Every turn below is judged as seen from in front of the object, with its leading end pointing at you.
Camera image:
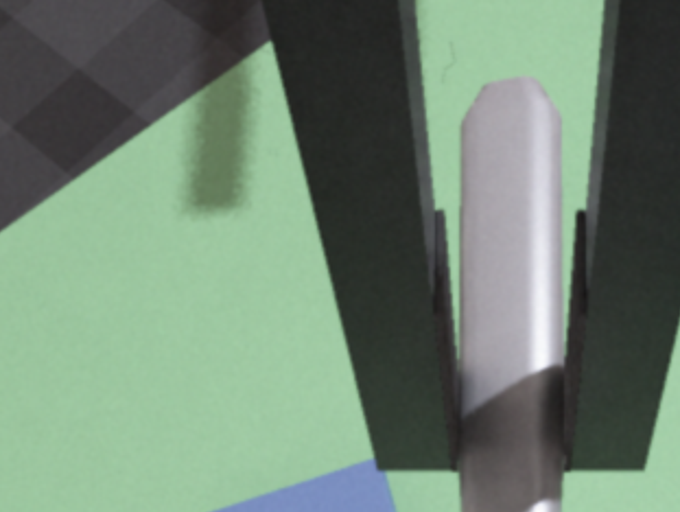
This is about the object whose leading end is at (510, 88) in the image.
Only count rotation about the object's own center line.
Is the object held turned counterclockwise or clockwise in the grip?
Clockwise
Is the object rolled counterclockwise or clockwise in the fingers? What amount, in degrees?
17.7° clockwise
